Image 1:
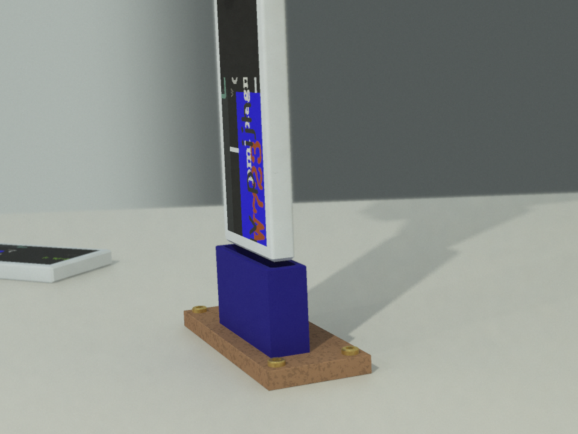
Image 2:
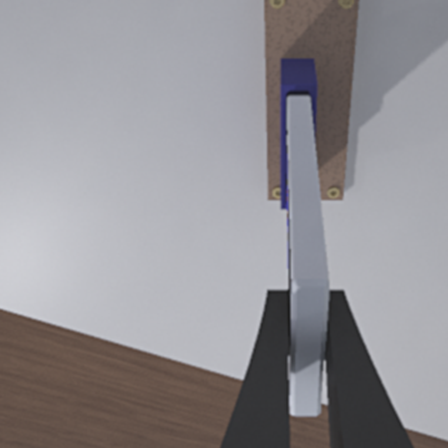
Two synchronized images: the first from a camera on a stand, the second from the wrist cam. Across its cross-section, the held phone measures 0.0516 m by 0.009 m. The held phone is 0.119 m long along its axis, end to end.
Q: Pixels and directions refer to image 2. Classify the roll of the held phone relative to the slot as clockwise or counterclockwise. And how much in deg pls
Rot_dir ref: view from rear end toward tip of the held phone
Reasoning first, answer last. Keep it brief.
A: Across its tip, its midline runs from (289, 155) to (305, 155)
Matched to the slot, that would run from (289, 155) to (305, 155)
So it's rolled about 0°
=> 0°
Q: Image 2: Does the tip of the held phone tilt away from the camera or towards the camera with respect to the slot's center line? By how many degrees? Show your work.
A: If it were straight, the held phone would be seen about 26° from end-on
It's seen about 26° from end-on
Its rear end leans 26 - 26 = 0°
=> 0°
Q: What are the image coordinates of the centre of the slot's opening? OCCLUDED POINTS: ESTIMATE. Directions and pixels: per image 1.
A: (258, 254)
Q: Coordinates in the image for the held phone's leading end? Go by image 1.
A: (258, 250)
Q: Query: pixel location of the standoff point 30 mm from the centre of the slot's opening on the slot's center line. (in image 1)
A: (254, 175)
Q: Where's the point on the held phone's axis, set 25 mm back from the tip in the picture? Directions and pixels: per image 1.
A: (255, 183)
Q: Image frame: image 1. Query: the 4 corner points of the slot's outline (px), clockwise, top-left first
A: (223, 245), (246, 243), (297, 264), (271, 268)
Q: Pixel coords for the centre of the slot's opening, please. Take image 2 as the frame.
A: (297, 152)
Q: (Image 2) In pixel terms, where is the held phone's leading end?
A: (297, 155)
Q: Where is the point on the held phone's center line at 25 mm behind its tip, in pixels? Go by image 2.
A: (299, 184)
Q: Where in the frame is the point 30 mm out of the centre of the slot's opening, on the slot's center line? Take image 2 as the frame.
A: (299, 187)
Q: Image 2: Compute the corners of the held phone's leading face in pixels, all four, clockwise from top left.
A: (290, 97), (307, 97), (303, 205), (289, 205)
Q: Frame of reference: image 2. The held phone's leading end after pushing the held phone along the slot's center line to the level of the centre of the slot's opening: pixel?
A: (297, 153)
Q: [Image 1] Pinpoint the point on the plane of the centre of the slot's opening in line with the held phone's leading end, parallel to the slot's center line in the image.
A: (258, 254)
